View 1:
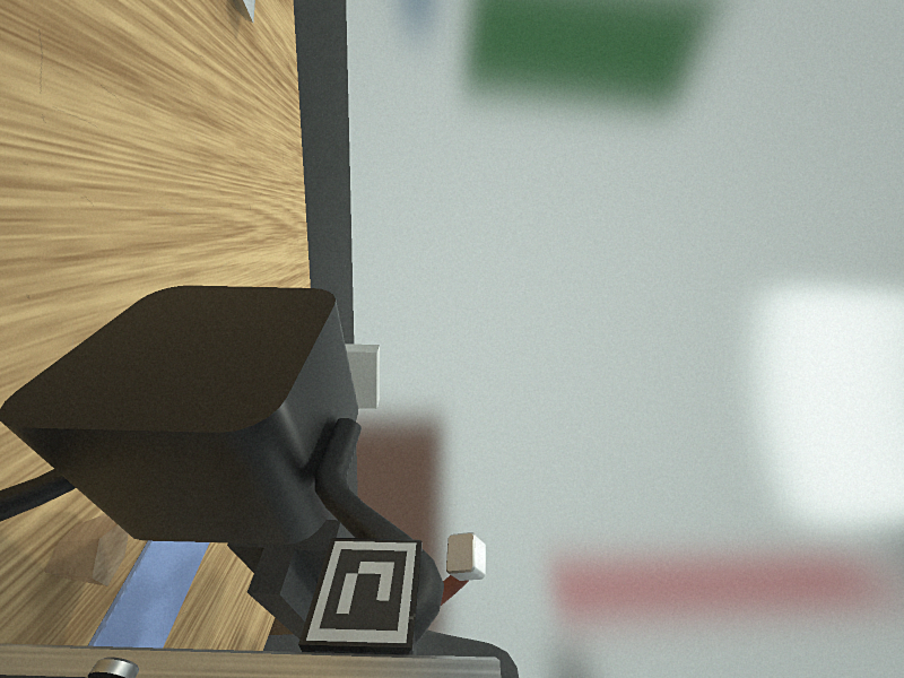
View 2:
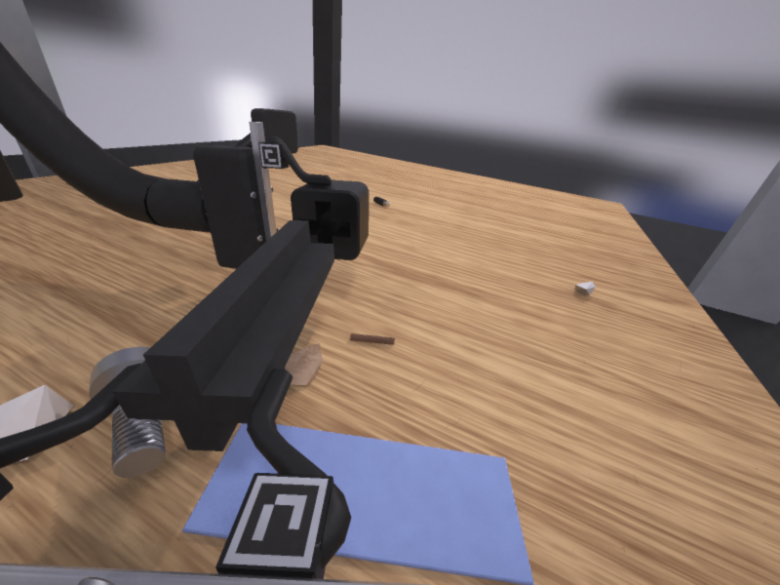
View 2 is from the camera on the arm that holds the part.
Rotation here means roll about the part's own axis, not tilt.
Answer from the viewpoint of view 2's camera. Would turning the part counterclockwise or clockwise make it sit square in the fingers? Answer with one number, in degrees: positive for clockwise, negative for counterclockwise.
0

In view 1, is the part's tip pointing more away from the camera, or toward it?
Toward

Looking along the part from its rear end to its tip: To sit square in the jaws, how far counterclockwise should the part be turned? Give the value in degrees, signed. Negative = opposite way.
0

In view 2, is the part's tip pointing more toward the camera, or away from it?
Away
